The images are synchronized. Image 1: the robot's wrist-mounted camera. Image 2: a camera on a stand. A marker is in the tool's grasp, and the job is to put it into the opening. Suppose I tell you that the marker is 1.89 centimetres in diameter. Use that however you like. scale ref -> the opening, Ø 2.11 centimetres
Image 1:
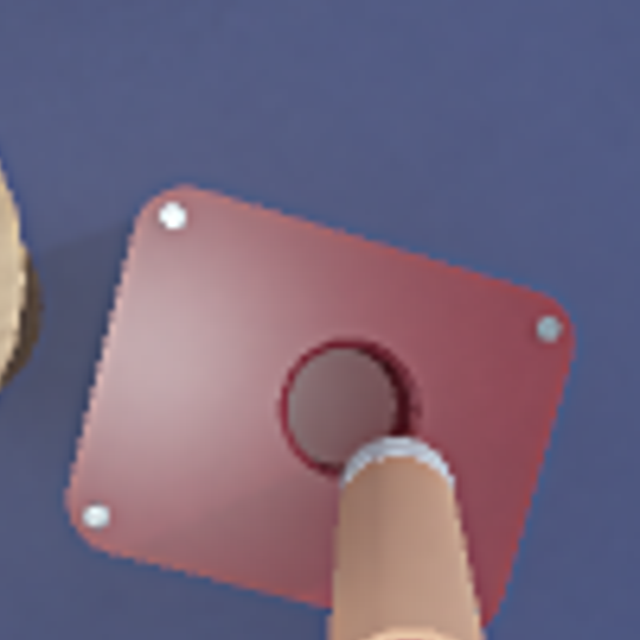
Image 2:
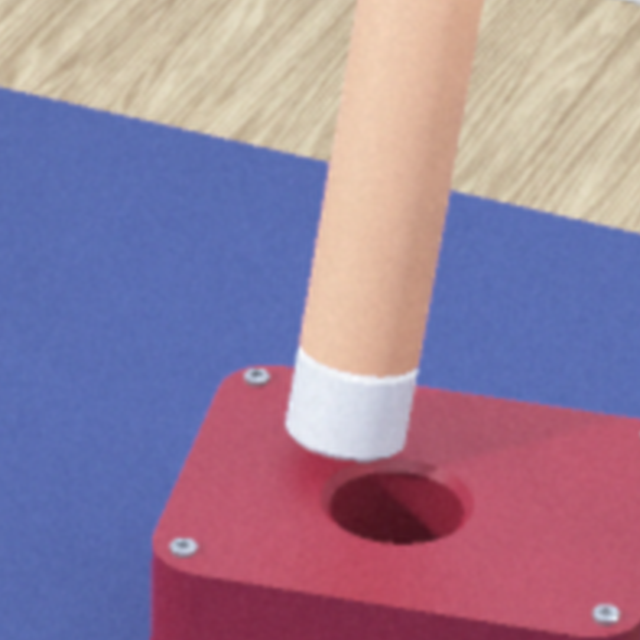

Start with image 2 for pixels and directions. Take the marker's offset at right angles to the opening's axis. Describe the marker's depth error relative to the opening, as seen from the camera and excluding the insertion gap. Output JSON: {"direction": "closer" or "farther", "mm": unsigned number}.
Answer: {"direction": "farther", "mm": 12.7}
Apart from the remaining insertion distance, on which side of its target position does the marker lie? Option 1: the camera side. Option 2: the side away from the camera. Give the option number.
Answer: 2
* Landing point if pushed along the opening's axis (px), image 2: [343, 452]
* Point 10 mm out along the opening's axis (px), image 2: [400, 446]
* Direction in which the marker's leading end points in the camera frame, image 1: [-0.04, -0.33, 0.94]
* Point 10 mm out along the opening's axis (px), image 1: [358, 412]
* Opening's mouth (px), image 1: [350, 410]
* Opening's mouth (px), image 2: [397, 500]
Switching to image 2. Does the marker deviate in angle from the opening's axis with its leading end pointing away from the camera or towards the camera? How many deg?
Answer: Towards, 10°
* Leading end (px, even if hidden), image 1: [396, 491]
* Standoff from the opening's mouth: 2.7 mm
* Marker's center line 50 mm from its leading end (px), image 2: [396, 142]
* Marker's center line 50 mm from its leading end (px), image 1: [401, 574]
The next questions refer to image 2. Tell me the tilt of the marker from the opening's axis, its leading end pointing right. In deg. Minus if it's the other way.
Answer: -6
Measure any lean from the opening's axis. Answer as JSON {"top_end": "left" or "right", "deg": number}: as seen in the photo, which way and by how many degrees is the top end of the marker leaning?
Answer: {"top_end": "right", "deg": 6}
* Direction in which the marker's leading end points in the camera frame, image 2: [-0.13, 0.92, 0.36]
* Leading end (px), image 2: [344, 438]
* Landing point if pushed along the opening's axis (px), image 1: [394, 489]
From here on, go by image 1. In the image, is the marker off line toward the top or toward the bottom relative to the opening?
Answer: Toward the bottom
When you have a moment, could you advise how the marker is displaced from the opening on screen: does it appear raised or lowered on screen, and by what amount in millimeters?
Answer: Lowered, 13.6 mm
